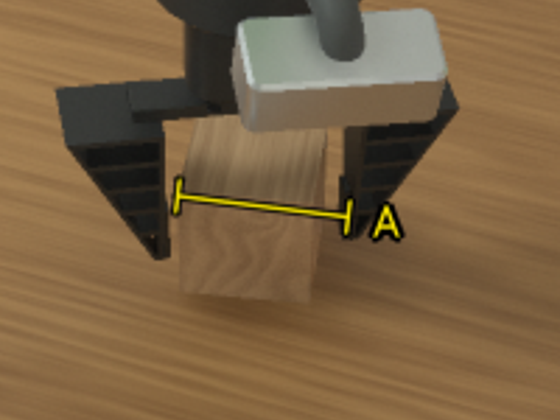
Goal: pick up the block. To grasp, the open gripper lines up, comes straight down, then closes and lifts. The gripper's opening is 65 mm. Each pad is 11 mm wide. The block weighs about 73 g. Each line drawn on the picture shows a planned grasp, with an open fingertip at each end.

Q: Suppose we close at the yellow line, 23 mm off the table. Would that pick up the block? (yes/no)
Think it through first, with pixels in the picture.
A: Open fingertips: (177, 196) and (348, 217)
Way in: clear.
The fingers overlap it by 25 mm from their tips.
Width at the pads: 49 mm
Once gripped, the pads press on it head-on.
Weight: about 73 g
Center of mass: (253, 204), 1 mm horizontally from the middle of where it's gripped
The pads can hold that.
Answer: yes
